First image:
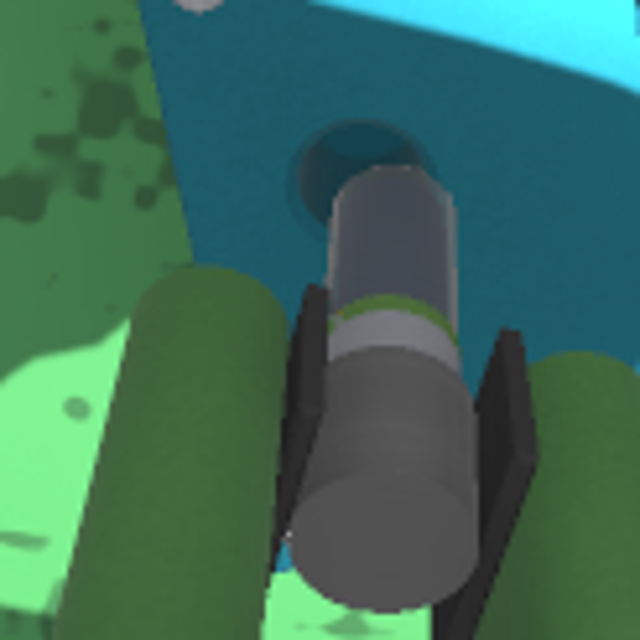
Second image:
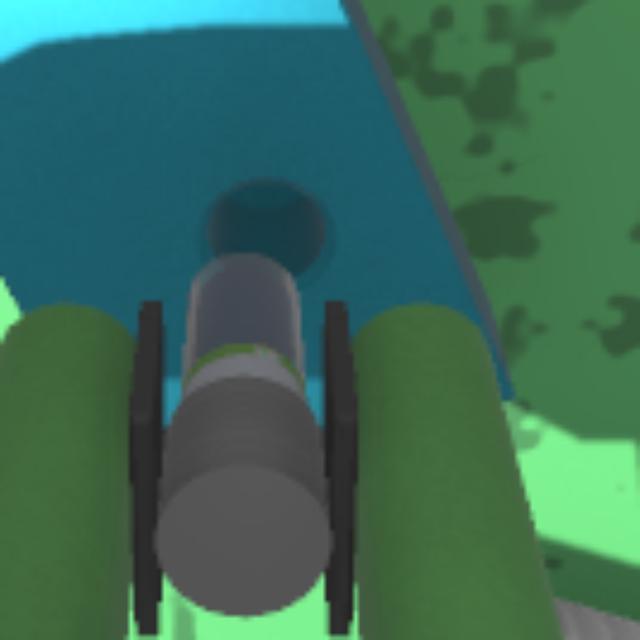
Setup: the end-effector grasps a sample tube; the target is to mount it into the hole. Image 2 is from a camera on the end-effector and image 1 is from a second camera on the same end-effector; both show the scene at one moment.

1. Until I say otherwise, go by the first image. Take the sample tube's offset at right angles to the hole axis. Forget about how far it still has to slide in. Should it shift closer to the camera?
No
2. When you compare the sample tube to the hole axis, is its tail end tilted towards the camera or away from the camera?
away
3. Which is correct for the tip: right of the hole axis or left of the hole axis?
right
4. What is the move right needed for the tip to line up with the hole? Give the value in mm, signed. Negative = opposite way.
-2.7
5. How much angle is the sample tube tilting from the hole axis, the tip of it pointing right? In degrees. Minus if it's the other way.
1
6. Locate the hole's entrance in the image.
(361, 187)
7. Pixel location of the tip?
(393, 210)
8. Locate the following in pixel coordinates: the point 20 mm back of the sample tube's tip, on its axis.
(388, 368)
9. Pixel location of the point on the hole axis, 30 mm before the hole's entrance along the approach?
(357, 390)
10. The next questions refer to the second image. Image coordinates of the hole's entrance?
(266, 240)
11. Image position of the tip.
(243, 298)
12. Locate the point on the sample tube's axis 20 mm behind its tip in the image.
(243, 413)
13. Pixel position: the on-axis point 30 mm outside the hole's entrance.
(272, 436)
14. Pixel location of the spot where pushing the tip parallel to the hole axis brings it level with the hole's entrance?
(243, 259)
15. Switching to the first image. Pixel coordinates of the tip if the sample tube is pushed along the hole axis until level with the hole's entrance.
(393, 171)
